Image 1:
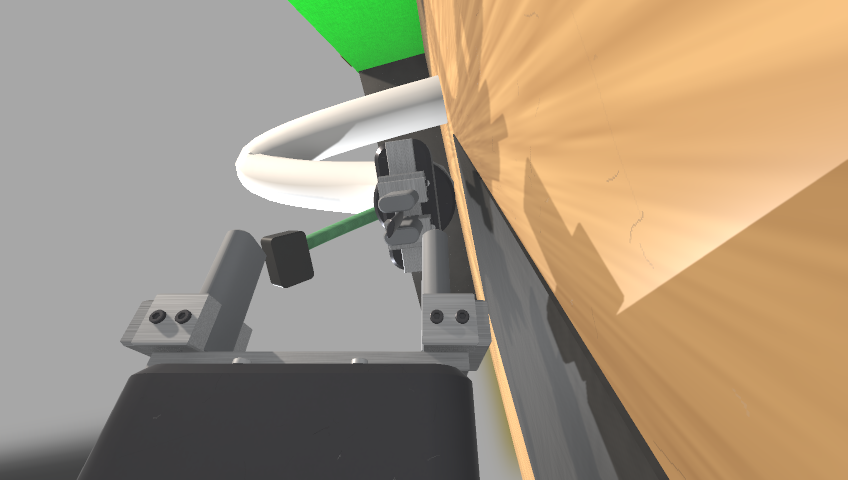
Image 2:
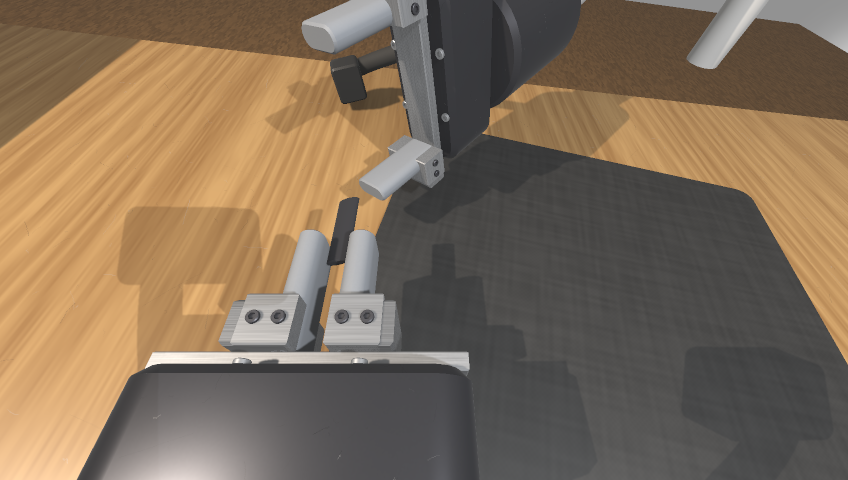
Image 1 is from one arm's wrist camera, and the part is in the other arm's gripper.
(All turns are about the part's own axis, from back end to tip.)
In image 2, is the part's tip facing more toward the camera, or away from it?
away

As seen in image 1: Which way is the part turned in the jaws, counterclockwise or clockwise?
clockwise

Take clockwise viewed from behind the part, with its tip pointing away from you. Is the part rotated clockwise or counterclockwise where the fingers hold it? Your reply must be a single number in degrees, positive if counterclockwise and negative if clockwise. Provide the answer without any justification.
22

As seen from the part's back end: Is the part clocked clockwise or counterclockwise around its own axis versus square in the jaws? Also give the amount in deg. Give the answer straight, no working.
22 deg counterclockwise
